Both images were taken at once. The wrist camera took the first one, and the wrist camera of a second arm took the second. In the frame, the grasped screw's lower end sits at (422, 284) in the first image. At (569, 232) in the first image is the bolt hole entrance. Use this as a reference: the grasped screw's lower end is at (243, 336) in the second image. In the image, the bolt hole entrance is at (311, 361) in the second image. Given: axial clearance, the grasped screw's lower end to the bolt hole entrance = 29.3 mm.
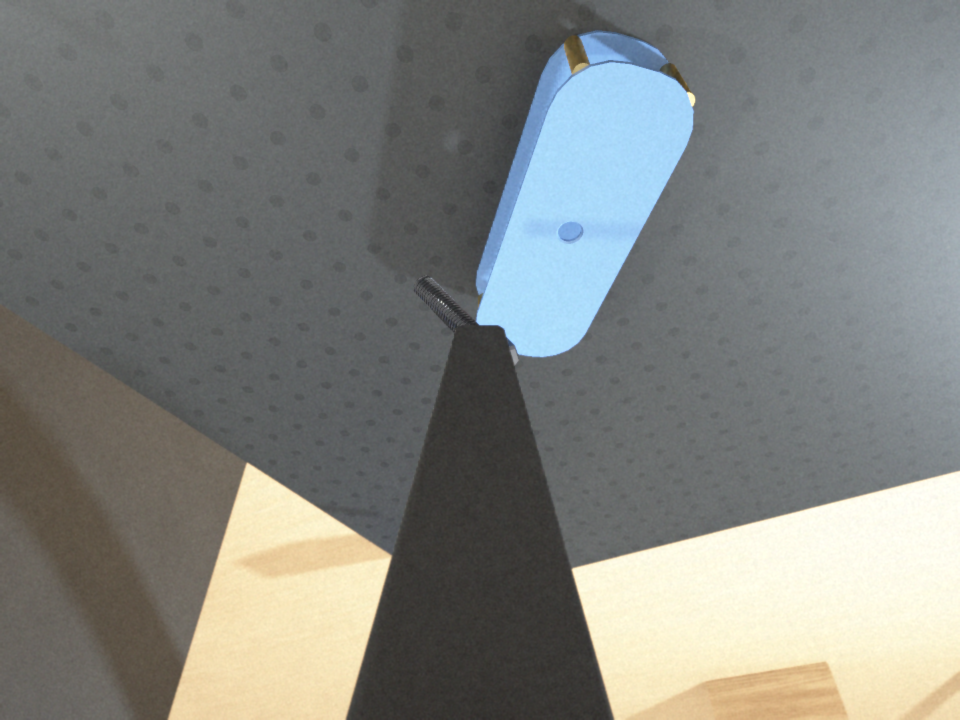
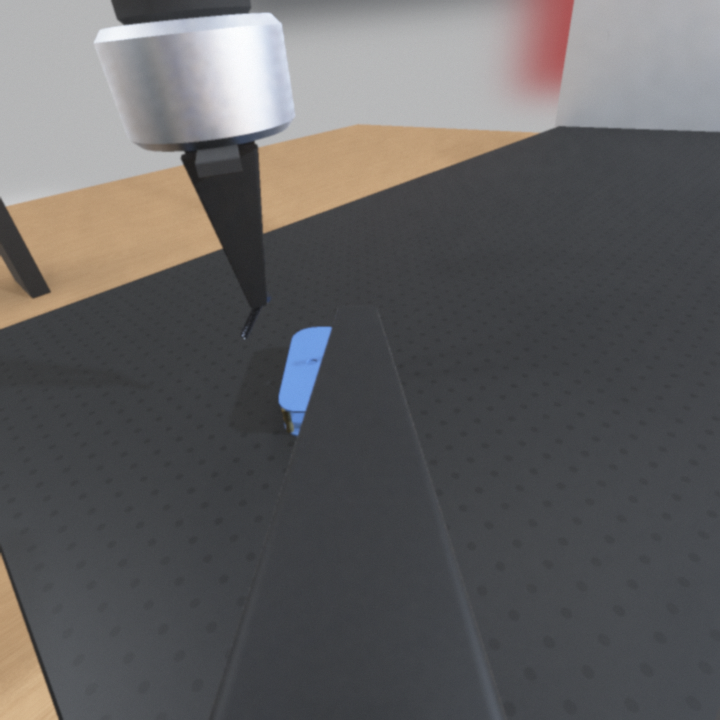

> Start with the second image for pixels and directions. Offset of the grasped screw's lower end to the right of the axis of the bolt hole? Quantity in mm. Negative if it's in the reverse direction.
-42

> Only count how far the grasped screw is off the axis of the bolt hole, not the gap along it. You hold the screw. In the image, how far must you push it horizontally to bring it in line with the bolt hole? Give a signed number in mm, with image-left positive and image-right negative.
-42 mm

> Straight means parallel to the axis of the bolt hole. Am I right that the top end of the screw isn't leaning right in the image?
No

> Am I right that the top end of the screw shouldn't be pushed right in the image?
Yes
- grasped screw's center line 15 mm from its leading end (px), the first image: (453, 316)
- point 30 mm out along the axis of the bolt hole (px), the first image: (582, 297)
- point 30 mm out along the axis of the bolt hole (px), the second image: (305, 326)
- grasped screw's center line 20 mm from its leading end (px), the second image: (255, 312)
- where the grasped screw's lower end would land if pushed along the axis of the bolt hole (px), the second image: (253, 371)
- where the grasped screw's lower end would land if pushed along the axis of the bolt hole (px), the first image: (428, 221)

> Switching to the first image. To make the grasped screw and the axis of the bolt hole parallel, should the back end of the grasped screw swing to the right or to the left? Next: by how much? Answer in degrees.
left, 34°

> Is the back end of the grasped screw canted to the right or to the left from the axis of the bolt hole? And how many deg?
right, 34°
